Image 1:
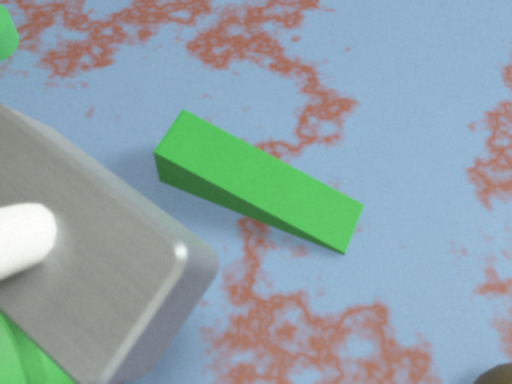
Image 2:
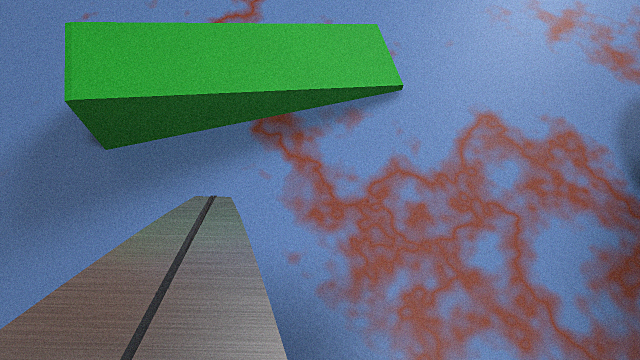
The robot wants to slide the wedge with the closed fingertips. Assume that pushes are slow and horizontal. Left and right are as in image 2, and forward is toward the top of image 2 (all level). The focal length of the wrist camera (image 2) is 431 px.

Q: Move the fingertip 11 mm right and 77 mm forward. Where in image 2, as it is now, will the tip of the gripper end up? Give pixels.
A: (268, 30)

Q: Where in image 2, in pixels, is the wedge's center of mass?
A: (207, 75)

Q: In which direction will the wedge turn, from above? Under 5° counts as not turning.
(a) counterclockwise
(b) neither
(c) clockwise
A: a

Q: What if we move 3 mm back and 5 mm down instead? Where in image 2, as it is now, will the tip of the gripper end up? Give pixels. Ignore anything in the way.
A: (219, 237)

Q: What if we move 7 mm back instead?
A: (215, 241)
